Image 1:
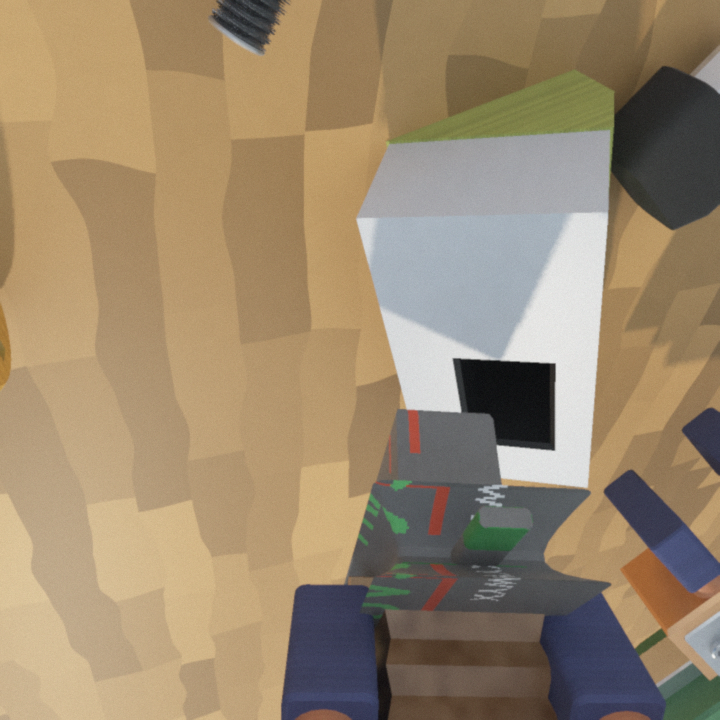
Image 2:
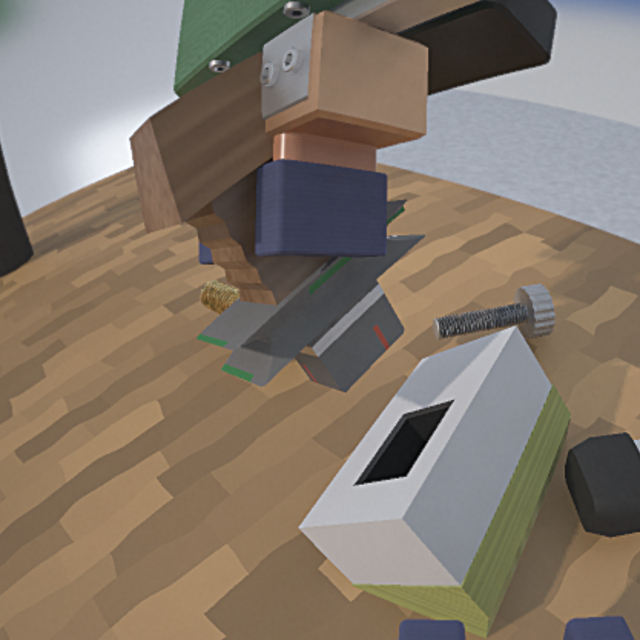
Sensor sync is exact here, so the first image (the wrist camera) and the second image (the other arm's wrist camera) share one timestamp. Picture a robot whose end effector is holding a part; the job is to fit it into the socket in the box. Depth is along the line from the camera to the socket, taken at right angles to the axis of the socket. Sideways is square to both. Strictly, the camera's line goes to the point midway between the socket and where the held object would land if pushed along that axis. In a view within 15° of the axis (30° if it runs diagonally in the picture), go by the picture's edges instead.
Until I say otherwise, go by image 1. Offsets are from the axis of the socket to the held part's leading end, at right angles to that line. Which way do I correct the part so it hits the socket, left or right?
right

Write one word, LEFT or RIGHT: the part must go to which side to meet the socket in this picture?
RIGHT

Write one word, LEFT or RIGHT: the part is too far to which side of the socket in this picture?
LEFT

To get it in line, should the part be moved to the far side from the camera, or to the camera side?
To the far side from the camera, 10.5 mm.

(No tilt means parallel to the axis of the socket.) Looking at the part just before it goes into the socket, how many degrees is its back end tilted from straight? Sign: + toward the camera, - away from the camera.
-5°

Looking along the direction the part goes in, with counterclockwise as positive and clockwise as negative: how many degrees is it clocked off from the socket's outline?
-19°

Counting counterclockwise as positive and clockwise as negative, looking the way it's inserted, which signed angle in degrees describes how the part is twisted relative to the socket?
-19°

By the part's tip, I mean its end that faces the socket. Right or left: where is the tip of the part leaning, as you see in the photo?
left

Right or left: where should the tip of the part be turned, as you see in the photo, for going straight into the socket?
right

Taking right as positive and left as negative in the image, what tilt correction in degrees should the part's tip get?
15°

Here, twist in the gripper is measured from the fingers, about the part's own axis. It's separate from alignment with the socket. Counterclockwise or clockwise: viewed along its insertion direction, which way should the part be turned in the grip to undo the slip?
It should be turned counterclockwise in the grip.
